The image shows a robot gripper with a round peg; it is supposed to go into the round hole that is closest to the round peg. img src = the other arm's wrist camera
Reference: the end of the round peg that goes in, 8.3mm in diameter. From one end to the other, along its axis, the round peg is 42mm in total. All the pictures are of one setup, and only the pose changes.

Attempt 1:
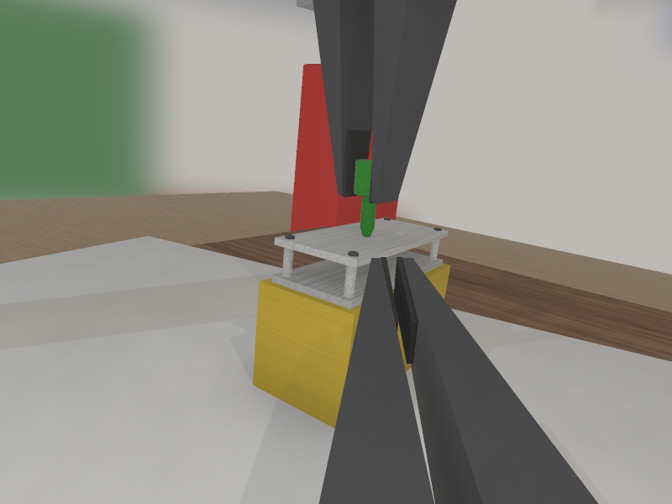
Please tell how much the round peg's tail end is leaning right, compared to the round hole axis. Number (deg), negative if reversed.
-3
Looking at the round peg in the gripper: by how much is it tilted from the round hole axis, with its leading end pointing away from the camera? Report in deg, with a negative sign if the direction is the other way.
3
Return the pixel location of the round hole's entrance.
(380, 239)

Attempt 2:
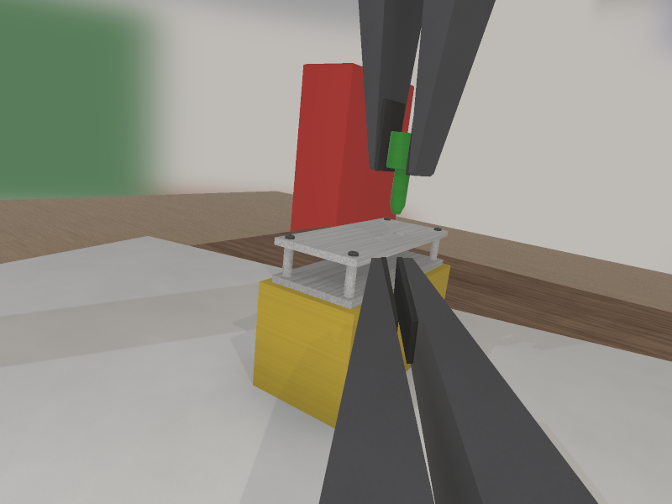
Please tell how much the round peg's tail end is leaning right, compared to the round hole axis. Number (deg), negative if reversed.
0
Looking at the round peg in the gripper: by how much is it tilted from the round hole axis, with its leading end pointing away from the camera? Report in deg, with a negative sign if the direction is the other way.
1
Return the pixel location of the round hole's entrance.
(380, 239)

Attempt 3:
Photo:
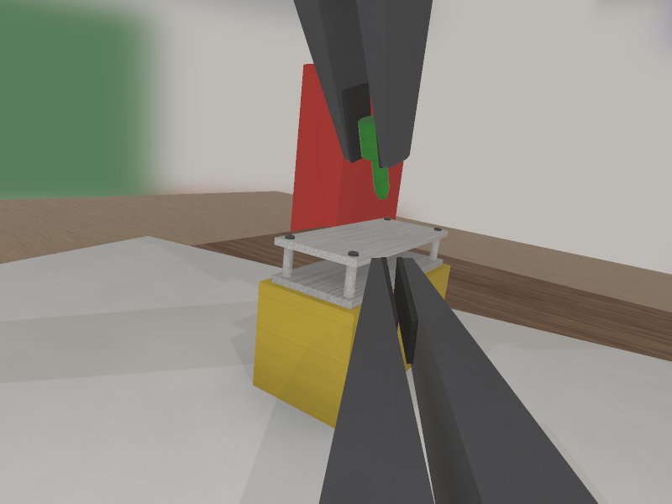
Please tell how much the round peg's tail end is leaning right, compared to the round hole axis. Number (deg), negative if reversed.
-11
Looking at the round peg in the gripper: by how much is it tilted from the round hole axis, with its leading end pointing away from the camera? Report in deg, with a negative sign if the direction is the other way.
17
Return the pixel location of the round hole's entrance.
(380, 239)

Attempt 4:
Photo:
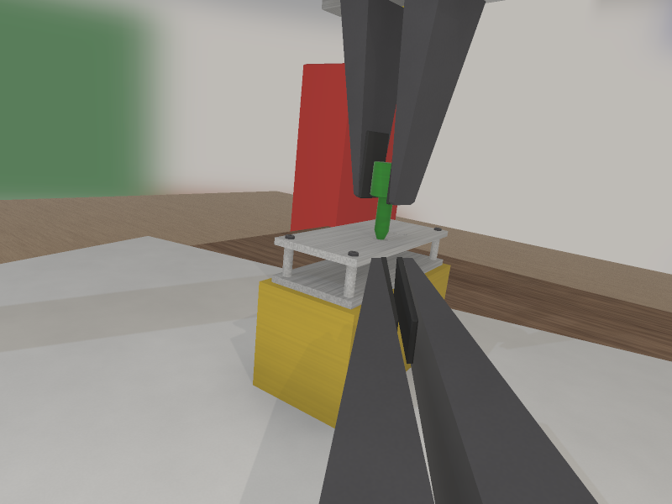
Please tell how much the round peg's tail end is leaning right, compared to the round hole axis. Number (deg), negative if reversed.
0
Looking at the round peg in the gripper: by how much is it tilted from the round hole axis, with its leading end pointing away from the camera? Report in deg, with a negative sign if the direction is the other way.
0
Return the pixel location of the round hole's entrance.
(380, 239)

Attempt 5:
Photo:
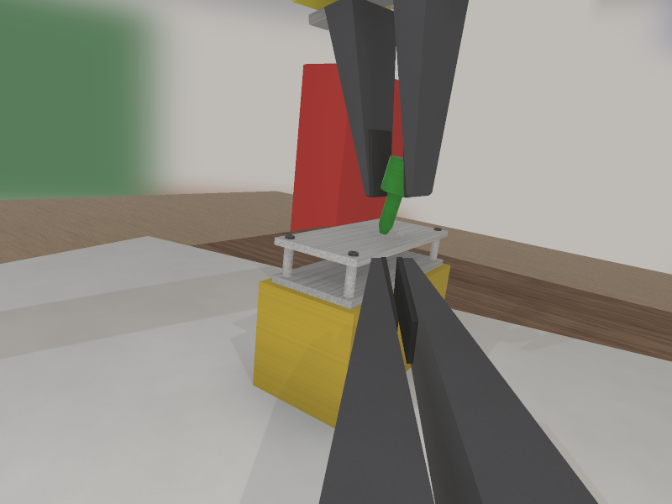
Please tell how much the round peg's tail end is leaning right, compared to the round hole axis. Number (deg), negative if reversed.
10
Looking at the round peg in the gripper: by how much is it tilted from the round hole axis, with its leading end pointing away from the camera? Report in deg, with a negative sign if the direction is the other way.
4
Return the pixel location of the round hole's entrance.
(380, 239)

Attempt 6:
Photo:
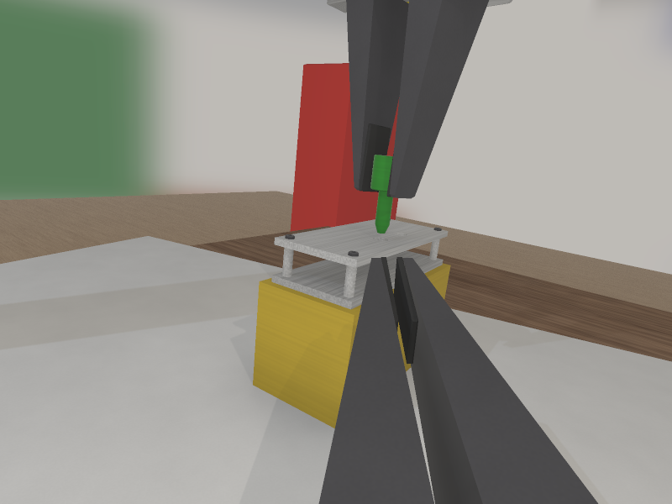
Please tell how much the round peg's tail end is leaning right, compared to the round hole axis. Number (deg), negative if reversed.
0
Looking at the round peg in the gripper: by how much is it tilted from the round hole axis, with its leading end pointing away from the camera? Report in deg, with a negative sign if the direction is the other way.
0
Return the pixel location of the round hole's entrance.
(380, 239)

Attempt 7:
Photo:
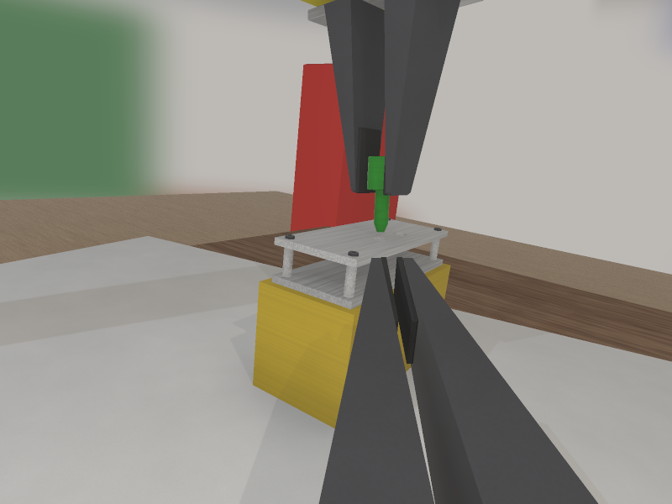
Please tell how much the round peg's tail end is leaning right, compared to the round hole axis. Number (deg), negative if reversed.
-5
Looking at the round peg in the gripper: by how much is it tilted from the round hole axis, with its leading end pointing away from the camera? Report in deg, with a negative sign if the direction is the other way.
-3
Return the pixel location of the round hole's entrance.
(380, 239)

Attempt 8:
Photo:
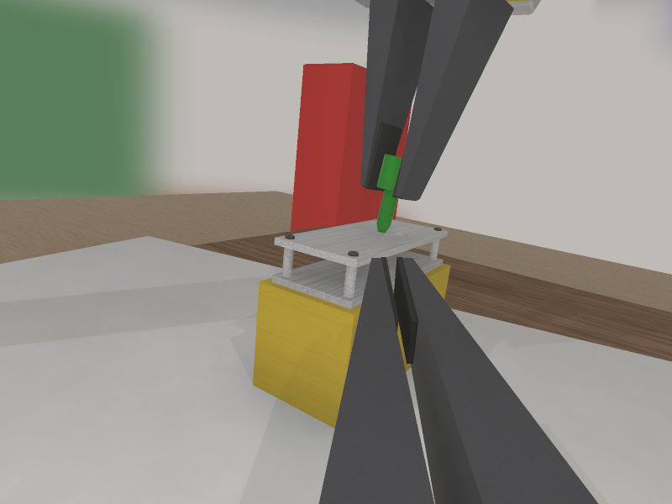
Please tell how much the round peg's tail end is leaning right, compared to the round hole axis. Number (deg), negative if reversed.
7
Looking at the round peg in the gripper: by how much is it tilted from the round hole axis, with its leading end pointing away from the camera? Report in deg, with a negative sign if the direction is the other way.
-1
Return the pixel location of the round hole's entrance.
(380, 239)
